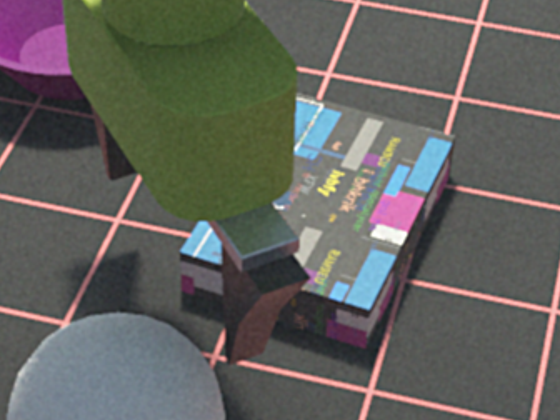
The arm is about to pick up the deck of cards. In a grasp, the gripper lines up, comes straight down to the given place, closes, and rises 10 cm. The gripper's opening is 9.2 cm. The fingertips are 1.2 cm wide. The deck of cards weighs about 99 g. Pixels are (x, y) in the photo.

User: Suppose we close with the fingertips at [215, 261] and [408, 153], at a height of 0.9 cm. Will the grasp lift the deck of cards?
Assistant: No
